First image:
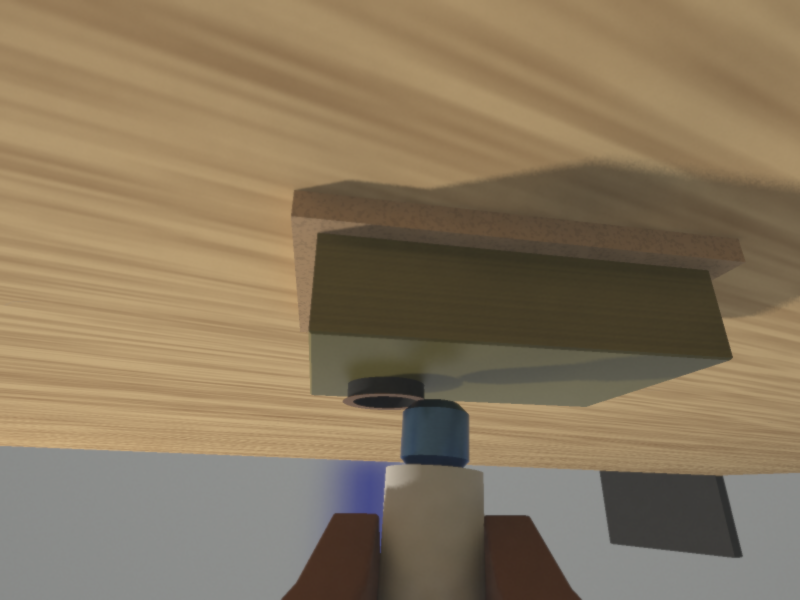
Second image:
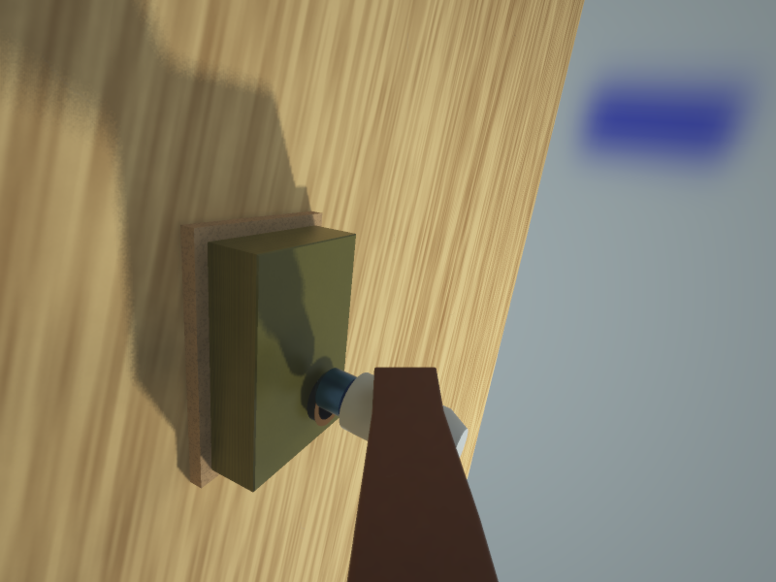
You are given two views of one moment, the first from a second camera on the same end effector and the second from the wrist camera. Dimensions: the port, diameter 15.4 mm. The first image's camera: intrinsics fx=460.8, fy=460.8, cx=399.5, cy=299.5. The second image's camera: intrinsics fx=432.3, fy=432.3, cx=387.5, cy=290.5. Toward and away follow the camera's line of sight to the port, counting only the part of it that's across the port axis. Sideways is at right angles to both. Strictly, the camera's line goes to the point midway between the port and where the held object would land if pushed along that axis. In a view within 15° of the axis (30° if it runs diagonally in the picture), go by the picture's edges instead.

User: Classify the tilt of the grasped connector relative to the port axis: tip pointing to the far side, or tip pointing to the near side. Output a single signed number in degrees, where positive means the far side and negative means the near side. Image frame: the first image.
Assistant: 3
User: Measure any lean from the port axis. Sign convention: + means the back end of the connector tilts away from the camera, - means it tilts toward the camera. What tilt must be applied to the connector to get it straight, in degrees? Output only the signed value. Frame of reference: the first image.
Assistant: +3
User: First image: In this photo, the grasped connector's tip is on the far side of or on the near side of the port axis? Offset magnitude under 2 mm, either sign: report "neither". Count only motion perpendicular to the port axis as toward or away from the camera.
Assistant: near side
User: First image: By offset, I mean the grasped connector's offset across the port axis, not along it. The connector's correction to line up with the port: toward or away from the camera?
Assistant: Away
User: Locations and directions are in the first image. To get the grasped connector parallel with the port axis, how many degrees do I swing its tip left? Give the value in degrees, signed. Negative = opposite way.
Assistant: 3
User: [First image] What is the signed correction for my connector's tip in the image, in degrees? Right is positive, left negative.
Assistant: -3°
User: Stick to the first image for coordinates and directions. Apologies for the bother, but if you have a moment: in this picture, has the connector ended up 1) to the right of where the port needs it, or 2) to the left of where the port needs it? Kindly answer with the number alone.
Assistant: 1
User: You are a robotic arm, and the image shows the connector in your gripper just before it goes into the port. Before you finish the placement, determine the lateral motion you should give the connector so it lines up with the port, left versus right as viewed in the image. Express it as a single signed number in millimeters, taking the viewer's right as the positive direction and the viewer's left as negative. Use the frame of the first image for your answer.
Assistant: -11.6 mm
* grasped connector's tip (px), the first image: [436, 404]
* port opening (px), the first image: [385, 402]
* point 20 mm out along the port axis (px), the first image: [383, 494]
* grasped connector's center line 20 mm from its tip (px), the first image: [433, 501]
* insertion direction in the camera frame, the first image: [0.01, -0.92, 0.39]
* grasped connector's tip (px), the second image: [323, 385]
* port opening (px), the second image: [330, 399]
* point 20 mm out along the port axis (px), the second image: [376, 417]
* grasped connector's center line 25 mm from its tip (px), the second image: [383, 413]
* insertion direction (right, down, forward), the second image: [-0.89, -0.23, 0.40]
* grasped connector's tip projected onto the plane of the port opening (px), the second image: [320, 383]
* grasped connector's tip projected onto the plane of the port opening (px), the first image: [436, 398]
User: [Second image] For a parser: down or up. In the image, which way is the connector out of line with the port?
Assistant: up
